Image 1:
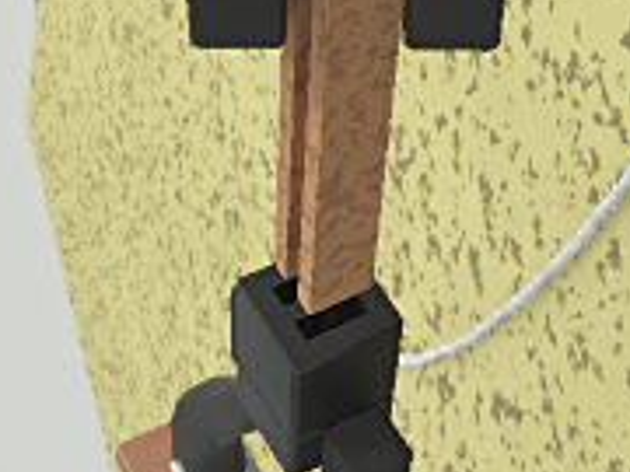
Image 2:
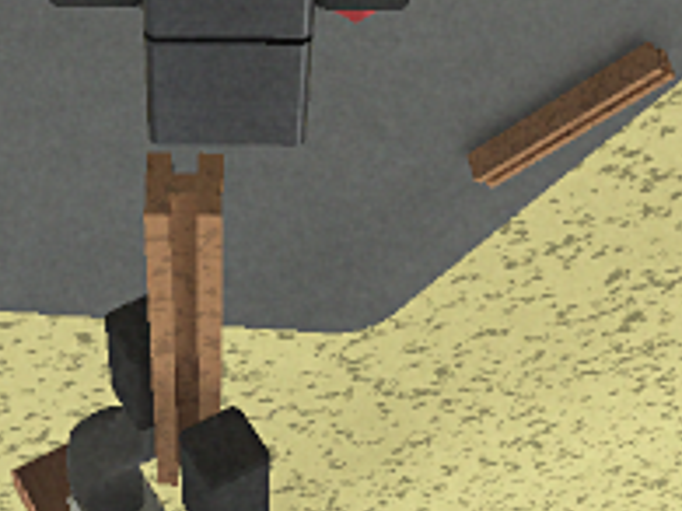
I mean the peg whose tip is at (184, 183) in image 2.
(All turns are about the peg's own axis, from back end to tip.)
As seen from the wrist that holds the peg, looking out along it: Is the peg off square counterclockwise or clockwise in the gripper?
Counterclockwise
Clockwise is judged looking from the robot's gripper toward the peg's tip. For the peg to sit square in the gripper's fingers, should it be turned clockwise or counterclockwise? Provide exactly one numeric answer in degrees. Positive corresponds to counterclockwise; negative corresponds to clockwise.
-31
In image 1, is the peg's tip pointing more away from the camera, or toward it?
Away
